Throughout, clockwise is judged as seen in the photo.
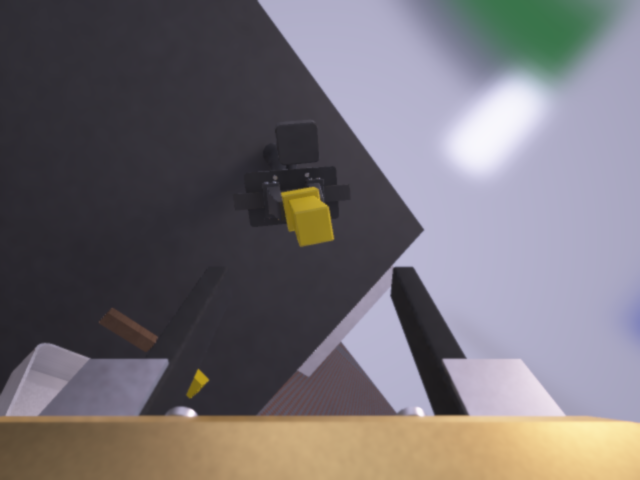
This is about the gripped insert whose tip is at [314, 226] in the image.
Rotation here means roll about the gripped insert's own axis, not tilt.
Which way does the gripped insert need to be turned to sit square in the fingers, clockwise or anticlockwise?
clockwise

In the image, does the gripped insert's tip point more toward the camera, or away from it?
toward
